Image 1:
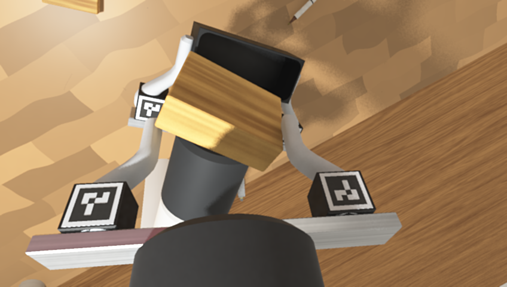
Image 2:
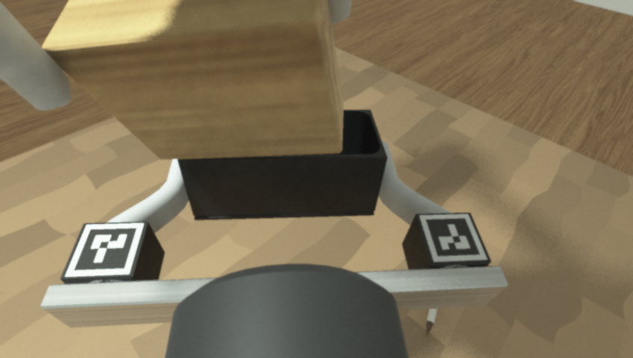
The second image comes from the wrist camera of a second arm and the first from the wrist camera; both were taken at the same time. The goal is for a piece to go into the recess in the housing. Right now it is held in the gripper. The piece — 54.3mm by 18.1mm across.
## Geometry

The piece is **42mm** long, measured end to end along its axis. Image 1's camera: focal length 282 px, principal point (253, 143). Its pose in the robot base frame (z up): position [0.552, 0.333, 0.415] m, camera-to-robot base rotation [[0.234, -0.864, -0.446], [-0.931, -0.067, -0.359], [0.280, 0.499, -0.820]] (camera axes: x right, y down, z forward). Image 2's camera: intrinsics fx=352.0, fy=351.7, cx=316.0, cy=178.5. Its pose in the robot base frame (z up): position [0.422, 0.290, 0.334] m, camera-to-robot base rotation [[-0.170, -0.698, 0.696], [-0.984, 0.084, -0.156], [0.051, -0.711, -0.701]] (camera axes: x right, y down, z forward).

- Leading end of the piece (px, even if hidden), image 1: (230, 88)
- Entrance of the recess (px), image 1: (249, 69)
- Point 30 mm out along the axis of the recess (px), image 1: (266, 85)
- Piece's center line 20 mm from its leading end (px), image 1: (226, 109)
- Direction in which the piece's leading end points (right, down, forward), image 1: [0.04, -0.67, 0.74]
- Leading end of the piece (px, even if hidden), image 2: (250, 131)
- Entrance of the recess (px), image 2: (284, 131)
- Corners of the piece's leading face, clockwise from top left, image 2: (175, 113), (342, 102), (340, 152), (161, 159)
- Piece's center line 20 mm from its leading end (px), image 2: (223, 83)
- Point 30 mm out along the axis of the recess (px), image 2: (283, 41)
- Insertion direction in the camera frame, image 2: [-0.05, 0.73, 0.68]
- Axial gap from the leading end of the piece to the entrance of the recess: 7.8 mm
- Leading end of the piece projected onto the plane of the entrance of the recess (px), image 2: (252, 152)
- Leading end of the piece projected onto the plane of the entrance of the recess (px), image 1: (227, 84)
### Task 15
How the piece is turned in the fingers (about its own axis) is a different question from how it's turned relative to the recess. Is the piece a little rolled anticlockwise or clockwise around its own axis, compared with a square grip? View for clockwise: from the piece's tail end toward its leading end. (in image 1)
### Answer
Clockwise
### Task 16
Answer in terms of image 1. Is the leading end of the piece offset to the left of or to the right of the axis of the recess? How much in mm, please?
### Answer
12.9 mm left
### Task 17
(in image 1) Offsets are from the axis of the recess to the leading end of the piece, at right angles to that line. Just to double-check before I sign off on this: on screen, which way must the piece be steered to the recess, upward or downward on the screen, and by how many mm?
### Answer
Upward, 7.1 mm
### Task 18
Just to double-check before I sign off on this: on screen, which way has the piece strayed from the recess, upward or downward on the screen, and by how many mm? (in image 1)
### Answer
Downward, 7.1 mm
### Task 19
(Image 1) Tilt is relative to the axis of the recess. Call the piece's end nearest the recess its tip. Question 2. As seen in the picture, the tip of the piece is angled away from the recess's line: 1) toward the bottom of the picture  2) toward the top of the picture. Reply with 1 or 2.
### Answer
2
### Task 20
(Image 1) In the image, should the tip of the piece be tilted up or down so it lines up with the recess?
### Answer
down
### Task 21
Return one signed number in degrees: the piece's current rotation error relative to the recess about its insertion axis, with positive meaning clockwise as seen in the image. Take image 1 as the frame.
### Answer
9
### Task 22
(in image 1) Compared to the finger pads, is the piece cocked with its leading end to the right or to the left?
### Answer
Right
